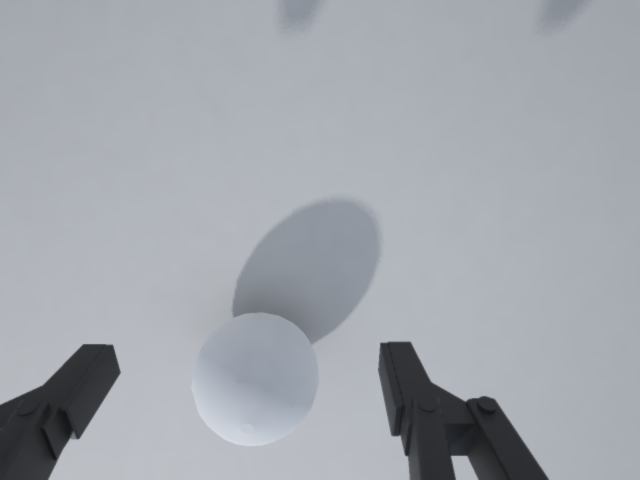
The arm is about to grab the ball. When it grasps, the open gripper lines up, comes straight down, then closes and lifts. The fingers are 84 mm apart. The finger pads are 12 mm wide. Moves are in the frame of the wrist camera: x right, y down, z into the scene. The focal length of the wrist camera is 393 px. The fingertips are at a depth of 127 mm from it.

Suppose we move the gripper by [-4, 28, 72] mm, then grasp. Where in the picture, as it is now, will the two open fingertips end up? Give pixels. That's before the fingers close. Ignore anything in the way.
[182, 371] and [349, 369]

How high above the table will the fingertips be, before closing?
30 mm

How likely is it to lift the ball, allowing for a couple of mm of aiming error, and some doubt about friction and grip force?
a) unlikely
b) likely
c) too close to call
b

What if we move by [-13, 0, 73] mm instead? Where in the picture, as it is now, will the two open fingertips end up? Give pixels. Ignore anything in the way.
[165, 314] and [331, 313]
